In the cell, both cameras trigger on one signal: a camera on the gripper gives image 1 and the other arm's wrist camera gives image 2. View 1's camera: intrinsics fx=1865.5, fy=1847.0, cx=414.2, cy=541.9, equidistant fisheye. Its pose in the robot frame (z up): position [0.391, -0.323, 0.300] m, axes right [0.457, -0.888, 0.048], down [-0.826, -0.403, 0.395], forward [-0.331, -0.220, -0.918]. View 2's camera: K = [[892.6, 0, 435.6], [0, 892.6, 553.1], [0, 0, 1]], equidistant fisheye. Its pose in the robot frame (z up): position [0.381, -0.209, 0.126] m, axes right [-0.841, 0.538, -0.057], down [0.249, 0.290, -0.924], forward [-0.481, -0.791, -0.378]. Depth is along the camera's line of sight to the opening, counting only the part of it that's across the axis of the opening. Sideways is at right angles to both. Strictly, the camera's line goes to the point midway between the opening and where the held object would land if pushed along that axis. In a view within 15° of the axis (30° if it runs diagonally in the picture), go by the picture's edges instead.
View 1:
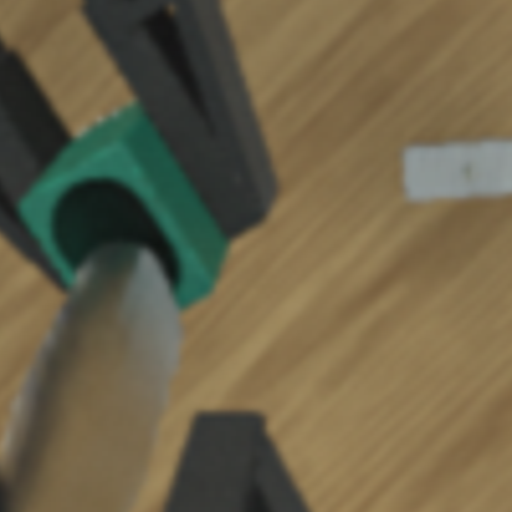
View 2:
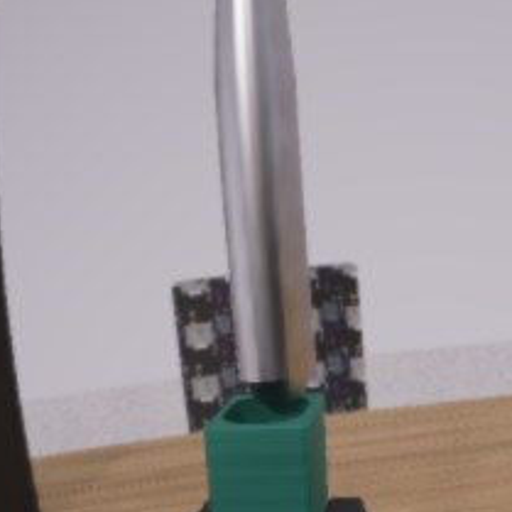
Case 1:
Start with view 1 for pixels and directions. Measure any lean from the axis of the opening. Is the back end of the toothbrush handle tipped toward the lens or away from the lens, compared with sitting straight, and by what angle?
Toward the lens, 3°
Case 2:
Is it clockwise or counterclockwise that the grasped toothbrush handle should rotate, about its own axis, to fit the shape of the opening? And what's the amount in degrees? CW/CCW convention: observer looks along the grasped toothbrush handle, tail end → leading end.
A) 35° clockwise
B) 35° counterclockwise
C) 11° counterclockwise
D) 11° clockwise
C
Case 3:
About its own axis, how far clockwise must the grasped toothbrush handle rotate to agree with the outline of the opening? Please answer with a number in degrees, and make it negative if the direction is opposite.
-11
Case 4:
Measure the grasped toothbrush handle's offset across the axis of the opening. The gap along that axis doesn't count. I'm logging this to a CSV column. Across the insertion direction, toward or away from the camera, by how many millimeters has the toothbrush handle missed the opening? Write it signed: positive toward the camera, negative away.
-4
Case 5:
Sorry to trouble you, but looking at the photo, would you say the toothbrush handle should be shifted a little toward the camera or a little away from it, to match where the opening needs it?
toward
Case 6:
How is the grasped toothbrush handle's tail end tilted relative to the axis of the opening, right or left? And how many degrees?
right, 1°
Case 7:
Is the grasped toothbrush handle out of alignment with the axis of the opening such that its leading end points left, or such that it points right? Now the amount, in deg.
left, 1°
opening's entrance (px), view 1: x=115, y=248
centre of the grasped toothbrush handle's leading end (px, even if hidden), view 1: x=135, y=297
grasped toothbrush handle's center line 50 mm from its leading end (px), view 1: x=76, y=451
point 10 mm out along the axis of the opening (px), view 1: x=100, y=273
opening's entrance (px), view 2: x=267, y=408
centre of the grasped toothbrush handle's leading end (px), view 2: x=281, y=397
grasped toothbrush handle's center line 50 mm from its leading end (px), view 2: x=254, y=56
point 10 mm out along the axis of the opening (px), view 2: x=263, y=338
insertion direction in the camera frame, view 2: [0.00, 0.92, 0.39]
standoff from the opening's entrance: 0 mm
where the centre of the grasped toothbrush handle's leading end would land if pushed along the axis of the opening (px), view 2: x=281, y=399
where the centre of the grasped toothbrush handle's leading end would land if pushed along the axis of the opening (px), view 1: x=136, y=296
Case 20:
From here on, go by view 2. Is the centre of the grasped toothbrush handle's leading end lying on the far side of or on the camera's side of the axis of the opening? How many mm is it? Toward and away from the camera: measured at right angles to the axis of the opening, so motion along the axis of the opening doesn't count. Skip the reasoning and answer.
far side, 6 mm
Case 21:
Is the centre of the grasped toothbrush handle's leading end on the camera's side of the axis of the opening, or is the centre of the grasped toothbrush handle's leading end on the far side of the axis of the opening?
far side
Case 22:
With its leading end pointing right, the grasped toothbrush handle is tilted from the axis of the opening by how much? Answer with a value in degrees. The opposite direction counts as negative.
3
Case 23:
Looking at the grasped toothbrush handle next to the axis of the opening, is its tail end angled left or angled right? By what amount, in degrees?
left, 3°
